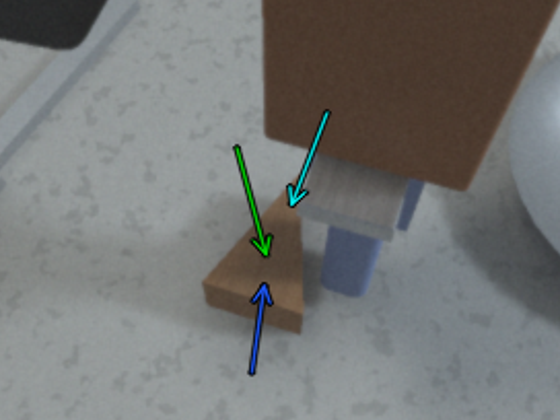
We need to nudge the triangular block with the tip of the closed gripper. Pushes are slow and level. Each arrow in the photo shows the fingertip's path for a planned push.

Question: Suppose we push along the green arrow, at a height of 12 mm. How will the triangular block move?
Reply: It slides, and turns clockwise by about 15° (seen from above).
